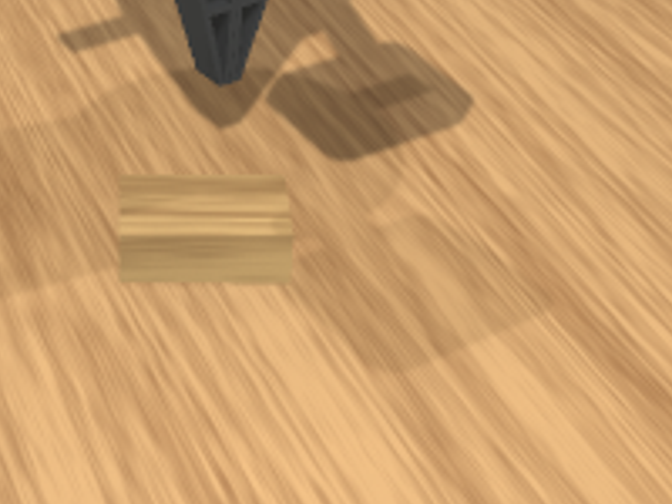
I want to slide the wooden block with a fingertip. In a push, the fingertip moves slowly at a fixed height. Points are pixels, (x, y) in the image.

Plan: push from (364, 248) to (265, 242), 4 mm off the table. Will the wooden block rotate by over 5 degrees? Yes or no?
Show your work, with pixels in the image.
In the image, it goes mostly left.
The center of mass is at (202, 227). Projected to the push's height, it's at (202, 238).
The push's line passes through the center of mass.
Pushing left, through the center of mass, slides it with almost no turn.
Answer: No
